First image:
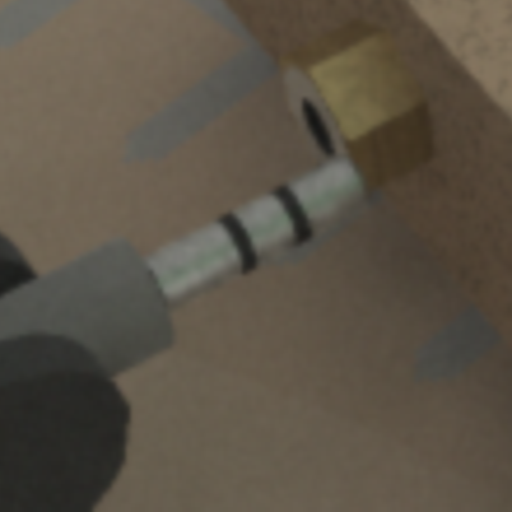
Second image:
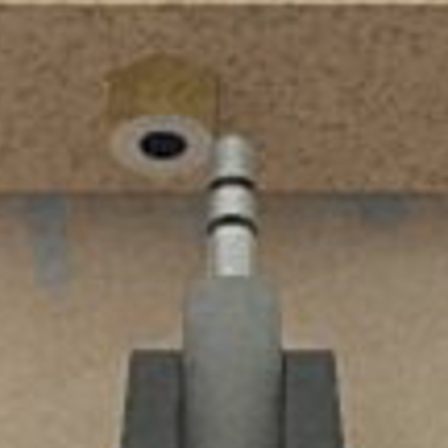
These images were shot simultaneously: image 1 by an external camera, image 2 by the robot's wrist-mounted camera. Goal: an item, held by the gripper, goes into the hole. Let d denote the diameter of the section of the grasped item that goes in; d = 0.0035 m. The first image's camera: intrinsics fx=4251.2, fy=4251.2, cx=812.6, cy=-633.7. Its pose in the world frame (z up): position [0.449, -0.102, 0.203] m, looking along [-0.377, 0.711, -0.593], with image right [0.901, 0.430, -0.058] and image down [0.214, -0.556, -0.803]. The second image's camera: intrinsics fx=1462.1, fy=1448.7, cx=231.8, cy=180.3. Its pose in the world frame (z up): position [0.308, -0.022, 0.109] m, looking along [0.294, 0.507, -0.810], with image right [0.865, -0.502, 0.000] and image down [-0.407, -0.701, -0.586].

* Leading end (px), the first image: (359, 178)
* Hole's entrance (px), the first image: (318, 127)
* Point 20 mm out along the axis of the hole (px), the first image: (12, 285)
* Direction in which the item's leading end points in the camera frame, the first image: [0.82, -0.37, 0.43]
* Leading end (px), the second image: (232, 144)
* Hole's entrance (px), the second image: (163, 145)
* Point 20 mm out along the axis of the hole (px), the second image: (154, 375)
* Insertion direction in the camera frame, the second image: [0.00, -0.81, 0.59]
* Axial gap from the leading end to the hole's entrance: 0.2 mm
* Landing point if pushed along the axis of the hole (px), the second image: (232, 143)
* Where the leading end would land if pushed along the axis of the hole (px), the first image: (362, 177)
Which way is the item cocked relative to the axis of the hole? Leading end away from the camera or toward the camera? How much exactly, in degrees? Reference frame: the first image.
0 degrees
